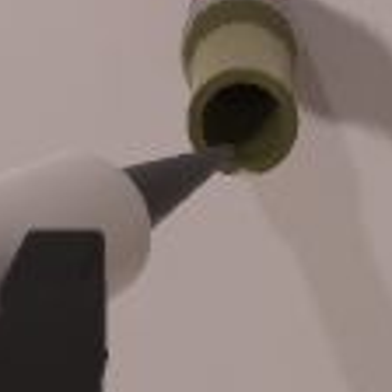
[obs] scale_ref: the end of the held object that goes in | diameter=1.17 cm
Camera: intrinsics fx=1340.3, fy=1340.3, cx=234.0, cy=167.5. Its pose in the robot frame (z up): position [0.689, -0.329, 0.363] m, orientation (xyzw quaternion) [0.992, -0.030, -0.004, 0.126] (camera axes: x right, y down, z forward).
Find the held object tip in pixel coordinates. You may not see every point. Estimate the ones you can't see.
(228, 151)
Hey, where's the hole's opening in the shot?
(242, 123)
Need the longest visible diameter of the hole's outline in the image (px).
83
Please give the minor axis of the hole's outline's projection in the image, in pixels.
80
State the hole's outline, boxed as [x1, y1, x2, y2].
[201, 82, 284, 163]
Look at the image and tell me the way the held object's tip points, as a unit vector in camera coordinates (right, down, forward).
[0.34, -0.19, 0.92]
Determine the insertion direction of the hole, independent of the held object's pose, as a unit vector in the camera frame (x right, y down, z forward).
[0.00, -0.25, 0.97]
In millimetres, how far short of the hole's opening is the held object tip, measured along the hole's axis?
Unclear from nearly end-on: probably 22 to 47 mm. A look from the side would settle it.
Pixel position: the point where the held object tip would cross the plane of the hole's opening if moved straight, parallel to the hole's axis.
(228, 109)
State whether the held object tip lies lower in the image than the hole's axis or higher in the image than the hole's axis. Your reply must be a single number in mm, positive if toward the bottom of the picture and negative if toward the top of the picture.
-2.6
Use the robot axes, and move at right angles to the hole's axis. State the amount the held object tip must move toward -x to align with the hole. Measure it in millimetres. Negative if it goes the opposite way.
-2.3
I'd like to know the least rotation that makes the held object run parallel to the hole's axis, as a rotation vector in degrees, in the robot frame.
[4, 19, 0]
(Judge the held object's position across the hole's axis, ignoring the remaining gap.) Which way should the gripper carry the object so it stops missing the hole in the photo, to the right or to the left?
It should carry it to the right.
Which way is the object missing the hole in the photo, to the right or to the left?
It's missing it to the left.
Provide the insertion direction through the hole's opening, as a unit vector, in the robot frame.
[0.00, 0.00, -1.00]
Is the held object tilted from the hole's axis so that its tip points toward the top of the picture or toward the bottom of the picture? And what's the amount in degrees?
2.8 deg down
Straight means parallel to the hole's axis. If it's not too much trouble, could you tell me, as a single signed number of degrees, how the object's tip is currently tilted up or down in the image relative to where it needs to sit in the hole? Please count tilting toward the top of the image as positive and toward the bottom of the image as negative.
-2.8°
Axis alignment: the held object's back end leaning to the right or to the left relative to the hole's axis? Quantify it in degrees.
19.6 deg left
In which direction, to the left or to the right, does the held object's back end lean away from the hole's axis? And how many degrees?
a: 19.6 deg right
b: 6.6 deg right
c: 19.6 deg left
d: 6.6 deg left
c
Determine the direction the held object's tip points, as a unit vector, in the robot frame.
[0.33, -0.07, -0.94]
